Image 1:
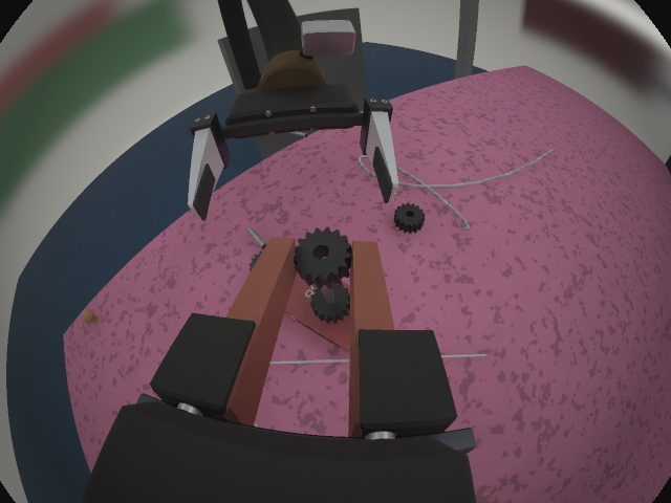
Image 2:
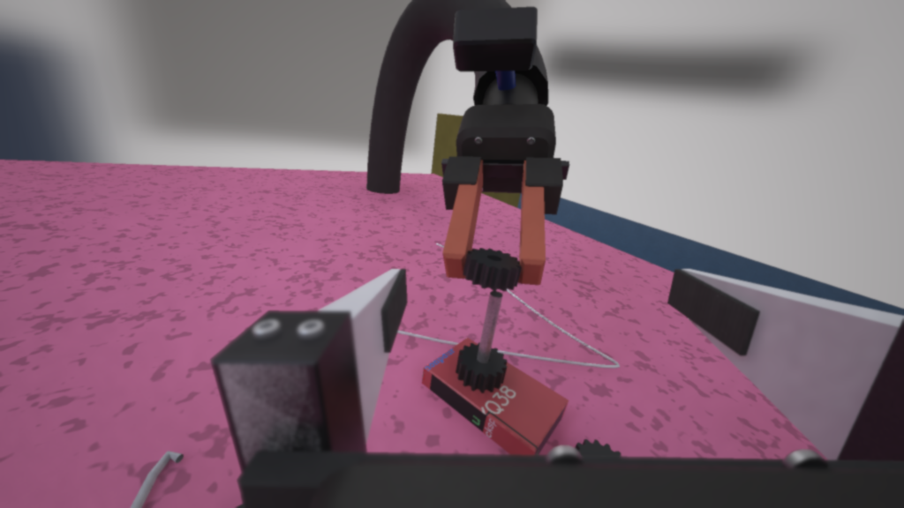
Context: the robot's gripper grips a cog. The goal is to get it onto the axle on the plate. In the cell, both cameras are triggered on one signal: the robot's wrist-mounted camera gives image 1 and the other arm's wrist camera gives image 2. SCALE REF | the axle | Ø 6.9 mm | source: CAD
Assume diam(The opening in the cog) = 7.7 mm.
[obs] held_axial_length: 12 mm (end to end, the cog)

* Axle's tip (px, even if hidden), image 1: (319, 269)
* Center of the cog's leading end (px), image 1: (325, 263)
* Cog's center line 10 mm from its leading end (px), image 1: (321, 253)
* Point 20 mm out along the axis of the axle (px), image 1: (311, 248)
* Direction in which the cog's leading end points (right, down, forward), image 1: [0.16, 0.47, 0.87]
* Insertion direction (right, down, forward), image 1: [0.13, 0.51, 0.85]
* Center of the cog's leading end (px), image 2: (489, 278)
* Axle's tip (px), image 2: (496, 294)
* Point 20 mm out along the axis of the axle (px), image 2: (503, 259)
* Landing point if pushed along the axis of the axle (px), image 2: (487, 291)
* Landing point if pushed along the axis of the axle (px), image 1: (327, 270)
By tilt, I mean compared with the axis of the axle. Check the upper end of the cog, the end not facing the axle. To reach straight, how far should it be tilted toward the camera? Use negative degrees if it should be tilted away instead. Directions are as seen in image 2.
3°
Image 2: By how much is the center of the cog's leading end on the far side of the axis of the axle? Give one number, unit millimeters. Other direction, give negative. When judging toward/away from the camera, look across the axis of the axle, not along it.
0.9
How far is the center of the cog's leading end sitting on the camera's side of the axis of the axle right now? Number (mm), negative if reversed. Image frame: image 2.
-0.9
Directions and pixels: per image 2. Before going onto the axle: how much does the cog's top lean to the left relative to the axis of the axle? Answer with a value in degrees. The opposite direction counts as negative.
-2
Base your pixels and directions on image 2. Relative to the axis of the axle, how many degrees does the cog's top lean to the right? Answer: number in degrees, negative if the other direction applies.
2
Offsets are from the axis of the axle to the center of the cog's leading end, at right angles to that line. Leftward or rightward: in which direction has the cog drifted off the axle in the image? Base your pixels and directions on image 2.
Leftward
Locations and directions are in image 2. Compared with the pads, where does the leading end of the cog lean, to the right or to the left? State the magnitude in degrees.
Left, 9 deg
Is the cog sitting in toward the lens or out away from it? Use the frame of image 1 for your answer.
in
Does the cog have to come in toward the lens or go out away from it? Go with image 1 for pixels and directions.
out
